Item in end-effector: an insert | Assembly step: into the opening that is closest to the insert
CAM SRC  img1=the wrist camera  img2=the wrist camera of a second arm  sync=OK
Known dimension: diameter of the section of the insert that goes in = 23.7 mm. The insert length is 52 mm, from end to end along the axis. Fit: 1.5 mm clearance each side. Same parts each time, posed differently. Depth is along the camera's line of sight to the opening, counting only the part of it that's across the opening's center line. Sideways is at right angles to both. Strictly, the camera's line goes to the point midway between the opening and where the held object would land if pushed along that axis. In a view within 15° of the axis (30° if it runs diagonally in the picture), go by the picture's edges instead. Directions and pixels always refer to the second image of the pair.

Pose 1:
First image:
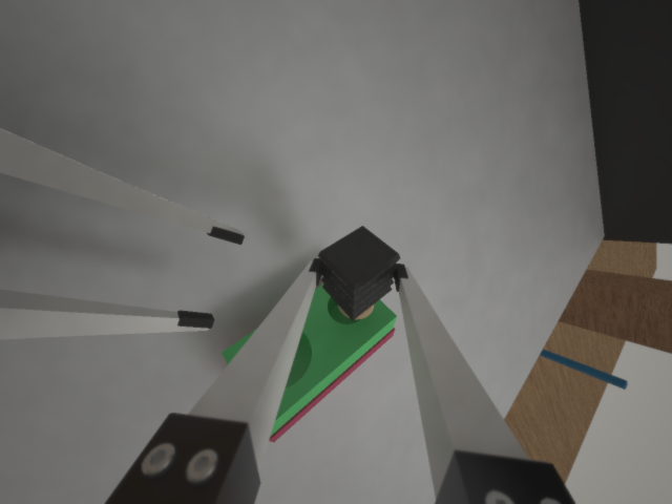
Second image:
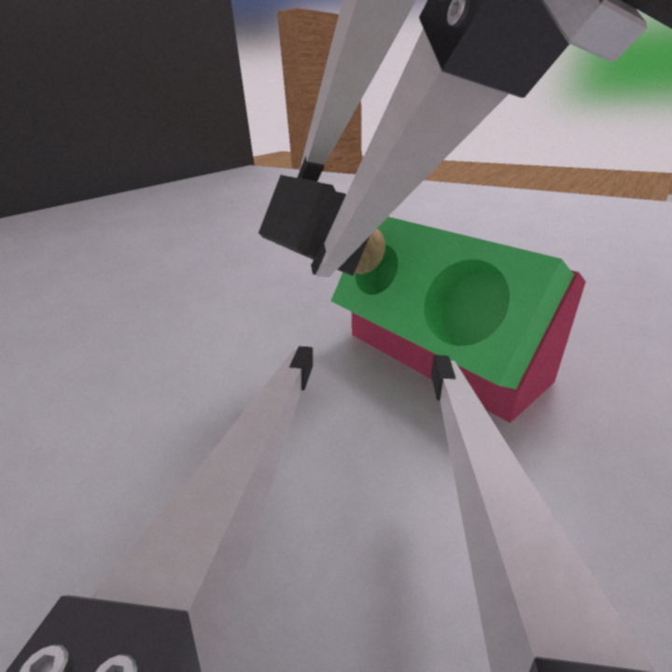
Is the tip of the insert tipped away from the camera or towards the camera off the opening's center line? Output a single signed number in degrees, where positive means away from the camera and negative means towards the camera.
0

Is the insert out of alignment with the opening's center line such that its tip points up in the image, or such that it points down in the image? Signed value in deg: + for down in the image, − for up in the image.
0

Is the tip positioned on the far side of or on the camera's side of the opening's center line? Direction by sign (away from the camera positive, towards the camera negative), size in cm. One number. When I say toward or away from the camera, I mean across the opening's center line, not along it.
0.4

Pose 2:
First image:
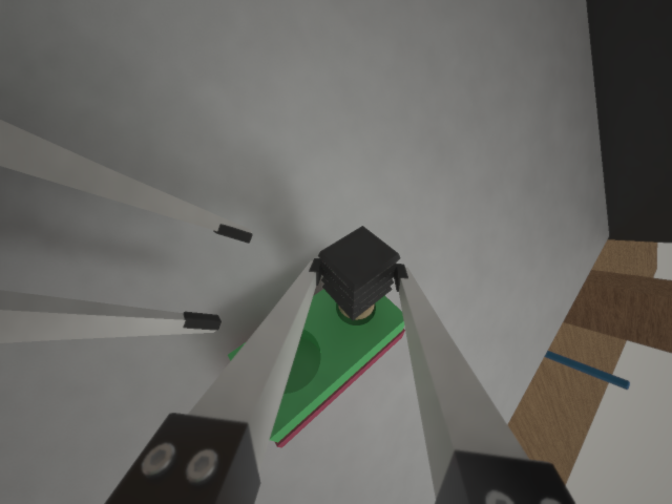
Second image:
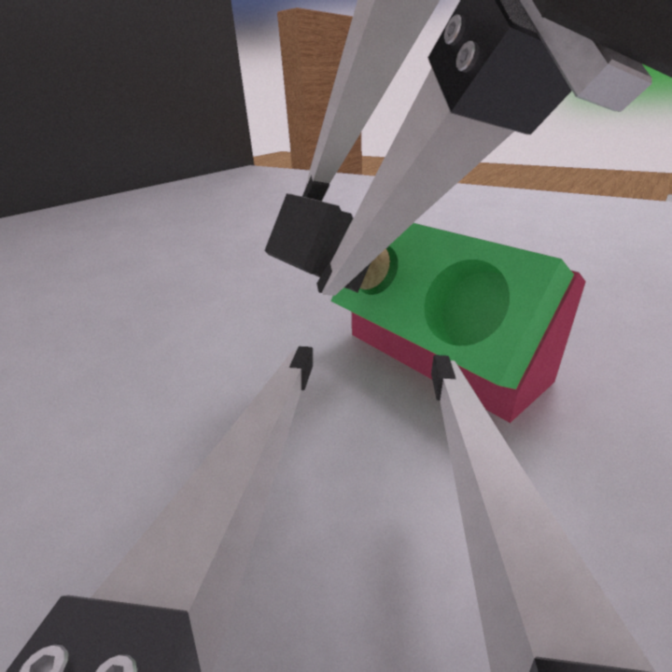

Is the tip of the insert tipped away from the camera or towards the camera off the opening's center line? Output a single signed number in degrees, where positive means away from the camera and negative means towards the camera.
0

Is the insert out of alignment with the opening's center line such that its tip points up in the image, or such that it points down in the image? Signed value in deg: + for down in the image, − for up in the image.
0

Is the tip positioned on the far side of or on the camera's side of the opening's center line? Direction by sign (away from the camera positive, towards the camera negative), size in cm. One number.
0.0

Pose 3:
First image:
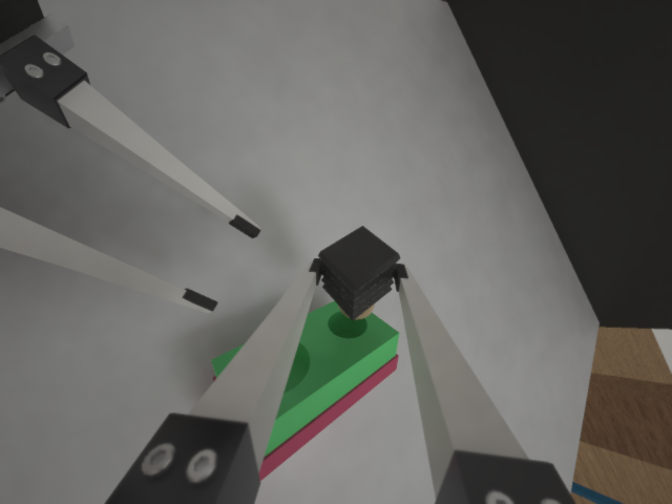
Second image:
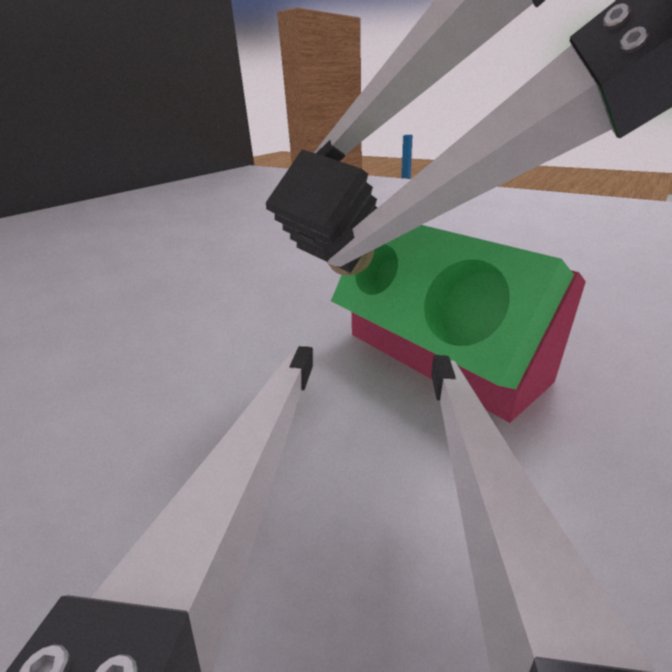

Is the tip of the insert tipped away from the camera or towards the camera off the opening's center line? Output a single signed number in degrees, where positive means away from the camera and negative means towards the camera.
15

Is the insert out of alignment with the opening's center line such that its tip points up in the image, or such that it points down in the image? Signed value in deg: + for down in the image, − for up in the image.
18

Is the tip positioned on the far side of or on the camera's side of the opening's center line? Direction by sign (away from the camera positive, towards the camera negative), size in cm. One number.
0.6

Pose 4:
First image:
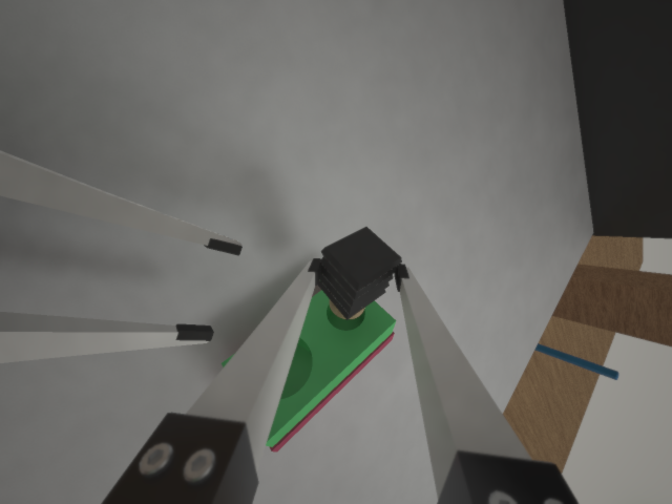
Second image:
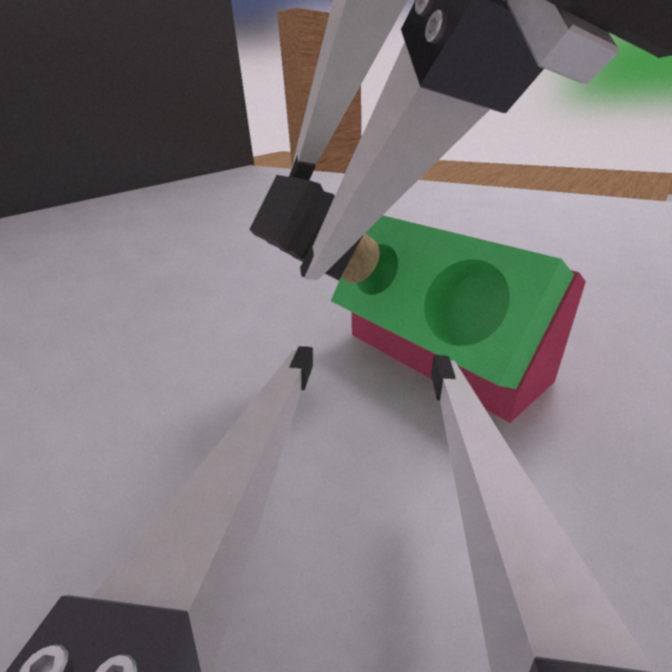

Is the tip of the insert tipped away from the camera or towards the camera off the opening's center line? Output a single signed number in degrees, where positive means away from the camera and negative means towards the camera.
-8

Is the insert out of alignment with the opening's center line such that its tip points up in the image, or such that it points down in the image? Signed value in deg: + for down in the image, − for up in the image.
5

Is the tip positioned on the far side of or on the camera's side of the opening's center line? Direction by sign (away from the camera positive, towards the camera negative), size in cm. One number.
0.1
